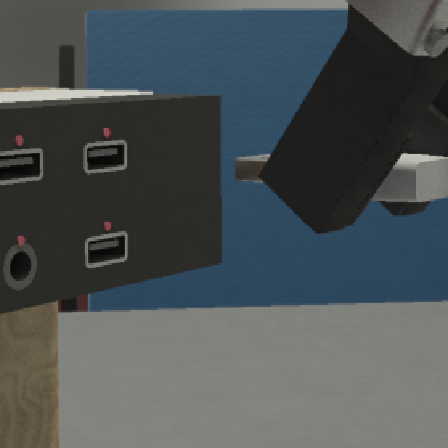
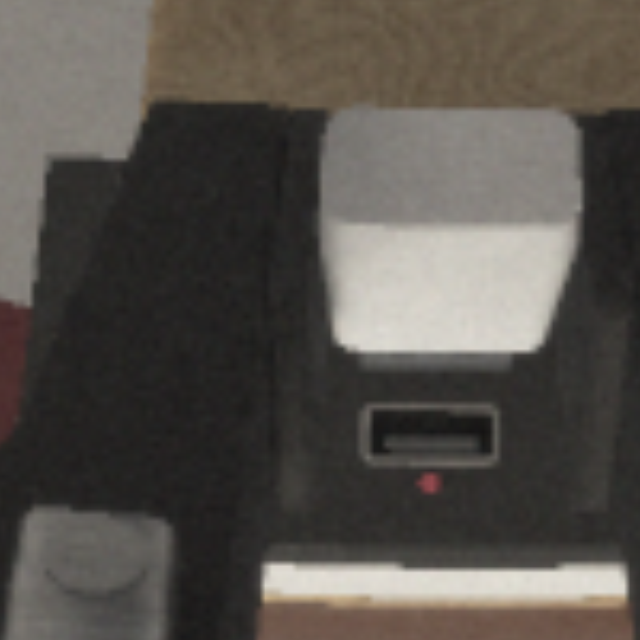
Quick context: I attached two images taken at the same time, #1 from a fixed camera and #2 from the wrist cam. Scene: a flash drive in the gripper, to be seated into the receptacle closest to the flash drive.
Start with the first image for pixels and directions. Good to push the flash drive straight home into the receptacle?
Yes. It's lined up and straight, so push it straight in.

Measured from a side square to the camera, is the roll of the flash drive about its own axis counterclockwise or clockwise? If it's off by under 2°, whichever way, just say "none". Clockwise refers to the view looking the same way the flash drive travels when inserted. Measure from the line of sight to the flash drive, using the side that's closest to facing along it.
Counterclockwise
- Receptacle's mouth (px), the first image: [105, 156]
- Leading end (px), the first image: [251, 167]
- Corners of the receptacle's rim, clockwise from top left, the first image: [86, 147], [124, 143], [124, 165], [87, 170]
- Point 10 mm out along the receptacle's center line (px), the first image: [139, 158]
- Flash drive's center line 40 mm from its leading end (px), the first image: [428, 179]
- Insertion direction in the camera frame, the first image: [-0.76, -0.01, 0.65]
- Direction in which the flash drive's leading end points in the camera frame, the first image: [-0.76, -0.01, 0.65]
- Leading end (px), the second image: [435, 342]
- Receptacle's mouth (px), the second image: [430, 434]
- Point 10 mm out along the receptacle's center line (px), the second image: [431, 415]
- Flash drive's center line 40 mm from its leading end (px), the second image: [451, 175]
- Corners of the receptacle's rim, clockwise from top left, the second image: [369, 409], [491, 411], [491, 458], [368, 456]
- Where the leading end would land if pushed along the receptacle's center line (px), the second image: [429, 433]
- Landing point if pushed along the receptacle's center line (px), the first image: [106, 157]
